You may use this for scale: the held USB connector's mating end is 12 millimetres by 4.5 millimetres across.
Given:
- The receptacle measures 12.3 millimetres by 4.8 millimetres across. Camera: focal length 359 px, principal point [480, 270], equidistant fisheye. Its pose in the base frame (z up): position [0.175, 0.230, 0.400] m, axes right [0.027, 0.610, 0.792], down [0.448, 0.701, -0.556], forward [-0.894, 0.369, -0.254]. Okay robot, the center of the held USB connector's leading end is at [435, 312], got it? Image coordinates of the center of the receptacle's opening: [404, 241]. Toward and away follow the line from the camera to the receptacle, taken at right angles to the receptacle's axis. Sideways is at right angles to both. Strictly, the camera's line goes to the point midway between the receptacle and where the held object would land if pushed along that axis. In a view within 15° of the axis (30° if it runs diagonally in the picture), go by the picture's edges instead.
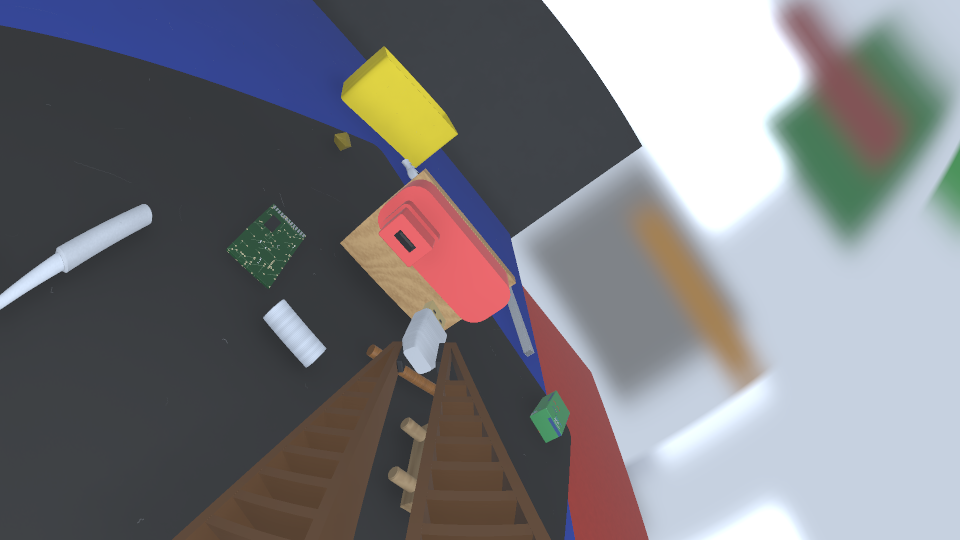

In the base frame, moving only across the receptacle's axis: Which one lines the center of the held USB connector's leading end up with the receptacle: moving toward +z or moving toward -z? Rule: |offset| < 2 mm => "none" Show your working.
Move to the right ≈ -25.5 mm, along [0.04, 0.86, 0.50]
Move further from the camera ≈ -15.2 mm, along [0.02, 0.50, -0.86]
z: -25.5 × 0.5 + -15.2 × -0.86 = 0.3 mm
So: none
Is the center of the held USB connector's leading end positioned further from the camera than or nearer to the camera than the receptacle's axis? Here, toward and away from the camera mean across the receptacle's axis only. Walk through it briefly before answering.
Tip at [435, 312], receptacle at [404, 241]
Gap along the axis ≈ 29.7 mm
Pushed straight in, it lands at [441, 283]
Its miss has a component of 26.6 px further from the camera
Scale that way ≈ 1.75 px/mm
Offset = 26.6 / 1.75 = 15.2 mm
So: further
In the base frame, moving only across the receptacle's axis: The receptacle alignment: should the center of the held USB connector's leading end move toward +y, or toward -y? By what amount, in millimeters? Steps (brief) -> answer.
Move to the right ≈ -25.5 mm, along [0.04, 0.86, 0.50]
Move further from the camera ≈ -15.2 mm, along [0.02, 0.50, -0.86]
y: -25.5 × 0.86 + -15.2 × 0.5 = -29.5 mm
So: 29.5 mm -y
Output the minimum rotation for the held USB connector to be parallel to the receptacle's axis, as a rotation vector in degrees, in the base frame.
[0, -1, 5]
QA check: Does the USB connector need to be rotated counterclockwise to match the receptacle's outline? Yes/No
Yes
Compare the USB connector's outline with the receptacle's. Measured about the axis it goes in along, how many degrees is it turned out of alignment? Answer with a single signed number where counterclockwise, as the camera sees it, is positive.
-10 degrees
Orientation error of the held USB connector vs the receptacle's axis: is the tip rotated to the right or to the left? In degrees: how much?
5 degrees right
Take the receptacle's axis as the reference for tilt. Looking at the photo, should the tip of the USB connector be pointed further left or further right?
It should be pointed further left.
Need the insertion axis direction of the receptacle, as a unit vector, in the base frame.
[-1.00, 0.05, 0.00]
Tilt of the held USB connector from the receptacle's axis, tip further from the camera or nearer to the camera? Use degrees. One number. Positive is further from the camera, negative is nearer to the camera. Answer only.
1
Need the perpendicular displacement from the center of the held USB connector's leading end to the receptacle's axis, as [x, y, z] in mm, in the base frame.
[-1.4, -29.7, 0.2]
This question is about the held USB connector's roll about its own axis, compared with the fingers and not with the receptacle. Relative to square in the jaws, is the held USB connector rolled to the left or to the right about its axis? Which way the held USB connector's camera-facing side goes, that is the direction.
left
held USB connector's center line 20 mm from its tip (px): [426, 335]
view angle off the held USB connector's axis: 30 degrees
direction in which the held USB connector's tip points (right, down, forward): [0.07, -0.37, 0.93]
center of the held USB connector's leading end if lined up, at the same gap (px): [391, 264]
